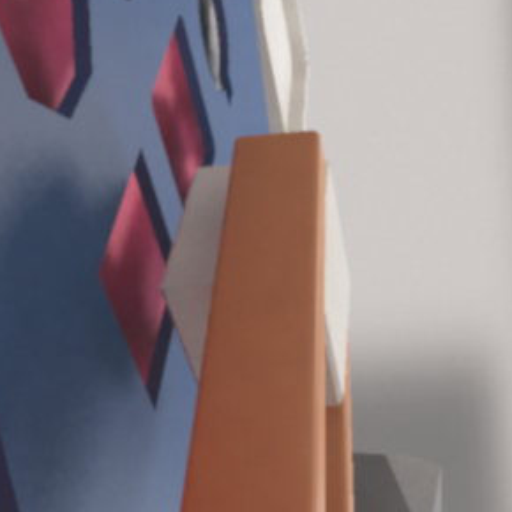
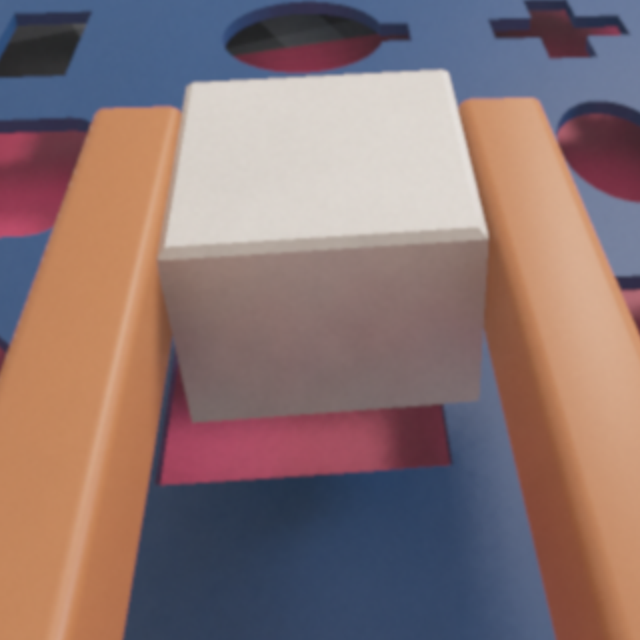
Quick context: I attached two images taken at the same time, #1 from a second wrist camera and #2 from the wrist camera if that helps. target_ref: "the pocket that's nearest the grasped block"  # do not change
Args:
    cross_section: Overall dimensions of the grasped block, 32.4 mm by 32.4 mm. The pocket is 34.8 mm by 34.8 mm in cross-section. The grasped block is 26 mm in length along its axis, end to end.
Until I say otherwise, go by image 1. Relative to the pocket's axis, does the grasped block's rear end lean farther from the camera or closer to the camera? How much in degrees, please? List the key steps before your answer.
If it were straight, the grasped block would be seen about 76° from end-on
It's seen about 73° from end-on
Its rear end leans 76 - 73 = 3° closer to the camera, so its leading end points farther from the camera
Answer: Closer, 3 deg

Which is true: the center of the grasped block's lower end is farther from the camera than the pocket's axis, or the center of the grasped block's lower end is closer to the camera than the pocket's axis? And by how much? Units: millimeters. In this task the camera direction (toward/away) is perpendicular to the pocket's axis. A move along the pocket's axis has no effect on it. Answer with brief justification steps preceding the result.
Image 1: leading end at [198, 288], pocket at [147, 277]
Image 2: leading end at [333, 315], pocket at [305, 367]
Let g be the gap along the axis, d the offset away from image 1's camera, and s the offset downward in image 1
s ≈ 2.8 mm
In image 1 it looks 9.1 mm out along the axis: 0.95 g + 0.3 d = 9.1
In image 2 it looks 4.0 mm across the axis (right is positive): 0.72 d + 0.7 s = 4.0
Solving: g = 8.7 mm, d = 2.8 mm
Answer: Farther, 2.8 mm

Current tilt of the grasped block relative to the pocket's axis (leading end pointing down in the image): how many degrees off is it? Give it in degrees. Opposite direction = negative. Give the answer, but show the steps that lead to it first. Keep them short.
Leading end at [198, 288]
20 mm back along its center line: [303, 281]
If it were straight, that would be at [304, 280]
The difference has a component of 1.2 px down in the image
At about 5.39 px/mm, that's 1.2 / 5.39 = 0.2 mm
Its rear end leans asin(0.2 / 20) = 1° that way, so its leading end points up in the image
Answer: -1

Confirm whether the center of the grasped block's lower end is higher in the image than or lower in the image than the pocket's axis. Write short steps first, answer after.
Leading end at [198, 288], pocket at [147, 277]
Gap along the axis ≈ 8.7 mm
Pushed straight in, it lands at [153, 292]
Its miss has a component of 15.1 px down in the image
Scale that way ≈ 5.36 px/mm
Offset = 15.1 / 5.36 = 2.8 mm
Answer: Lower
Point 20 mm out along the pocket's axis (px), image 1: [254, 269]
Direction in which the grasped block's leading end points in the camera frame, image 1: [-0.99, 0.07, 0.10]
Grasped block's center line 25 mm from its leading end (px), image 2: [321, 155]
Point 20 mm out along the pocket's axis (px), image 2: [296, 248]
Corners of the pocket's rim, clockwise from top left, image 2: [184, 287], [422, 275], [453, 465], [154, 485]
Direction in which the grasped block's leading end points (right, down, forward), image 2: [0.01, 0.79, 0.61]
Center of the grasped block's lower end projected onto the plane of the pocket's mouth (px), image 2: [335, 364]

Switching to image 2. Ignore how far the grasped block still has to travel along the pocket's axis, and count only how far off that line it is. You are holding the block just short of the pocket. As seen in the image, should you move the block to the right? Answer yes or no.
No
